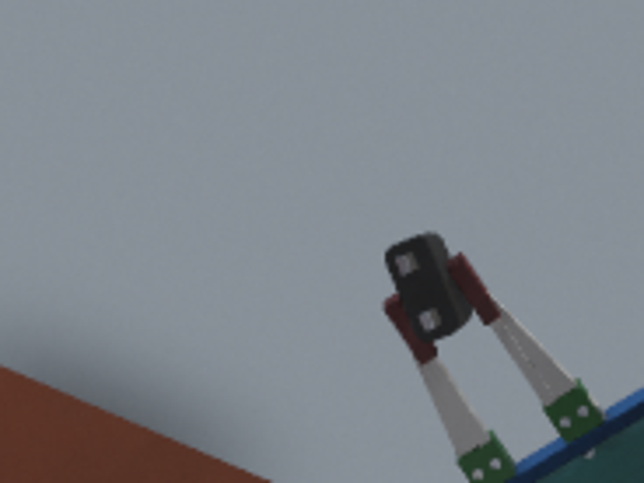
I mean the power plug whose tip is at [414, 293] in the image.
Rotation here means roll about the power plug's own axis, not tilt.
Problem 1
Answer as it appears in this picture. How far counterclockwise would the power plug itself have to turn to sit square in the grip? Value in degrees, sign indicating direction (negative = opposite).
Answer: 10.0
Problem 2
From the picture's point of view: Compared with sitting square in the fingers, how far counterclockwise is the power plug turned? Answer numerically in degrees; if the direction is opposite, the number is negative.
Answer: -10.0
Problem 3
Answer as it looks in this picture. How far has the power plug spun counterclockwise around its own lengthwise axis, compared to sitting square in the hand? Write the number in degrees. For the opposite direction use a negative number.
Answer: -10.0
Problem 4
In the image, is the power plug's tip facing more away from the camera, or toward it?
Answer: toward
